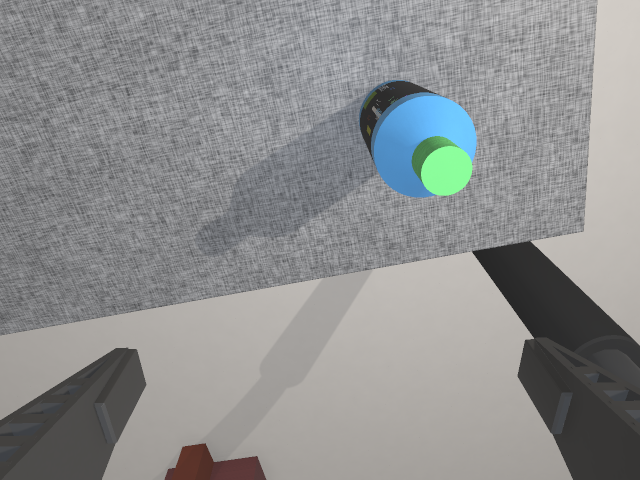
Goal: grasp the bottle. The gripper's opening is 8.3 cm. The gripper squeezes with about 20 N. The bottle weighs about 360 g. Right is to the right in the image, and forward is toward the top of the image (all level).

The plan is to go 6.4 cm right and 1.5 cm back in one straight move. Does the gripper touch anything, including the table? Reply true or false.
false
